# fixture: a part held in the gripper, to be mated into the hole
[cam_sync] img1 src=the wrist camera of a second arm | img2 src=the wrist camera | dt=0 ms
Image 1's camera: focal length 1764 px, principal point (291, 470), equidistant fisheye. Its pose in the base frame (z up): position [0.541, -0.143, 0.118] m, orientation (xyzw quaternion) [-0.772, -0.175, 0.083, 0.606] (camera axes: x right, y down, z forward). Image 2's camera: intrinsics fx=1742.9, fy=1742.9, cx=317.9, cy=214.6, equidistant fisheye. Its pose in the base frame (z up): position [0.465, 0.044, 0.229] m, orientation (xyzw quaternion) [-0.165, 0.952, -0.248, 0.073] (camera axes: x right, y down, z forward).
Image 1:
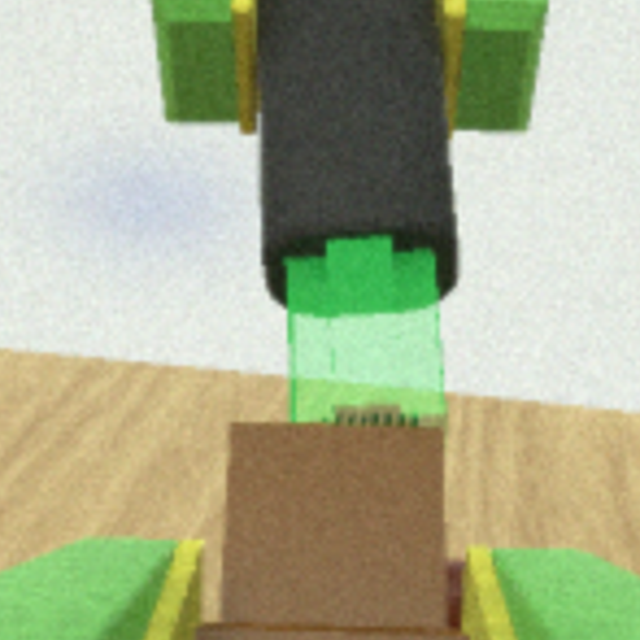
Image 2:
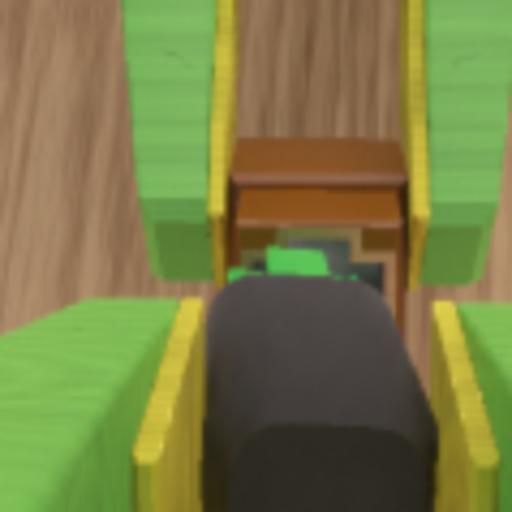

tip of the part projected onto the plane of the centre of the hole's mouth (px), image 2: (290, 301)
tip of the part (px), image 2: (290, 307)
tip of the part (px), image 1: (370, 441)
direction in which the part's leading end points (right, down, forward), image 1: [0.02, 0.90, -0.44]

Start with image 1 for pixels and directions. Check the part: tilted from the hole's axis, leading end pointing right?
yes

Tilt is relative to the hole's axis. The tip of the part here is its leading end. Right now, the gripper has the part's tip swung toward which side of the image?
Right
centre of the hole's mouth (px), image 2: (317, 300)
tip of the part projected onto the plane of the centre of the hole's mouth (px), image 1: (369, 469)
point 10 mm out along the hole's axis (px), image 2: (318, 328)
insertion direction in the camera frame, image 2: [0.00, -0.20, 0.98]
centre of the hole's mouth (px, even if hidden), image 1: (336, 467)
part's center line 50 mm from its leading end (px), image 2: (325, 499)
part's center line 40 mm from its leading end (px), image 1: (348, 36)
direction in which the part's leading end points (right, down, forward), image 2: [-0.06, -0.19, 0.98]

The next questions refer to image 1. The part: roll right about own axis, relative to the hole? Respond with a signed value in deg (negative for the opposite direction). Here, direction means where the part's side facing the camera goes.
-4

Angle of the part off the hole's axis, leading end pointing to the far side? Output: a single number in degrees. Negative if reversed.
0
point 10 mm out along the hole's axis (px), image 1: (338, 352)
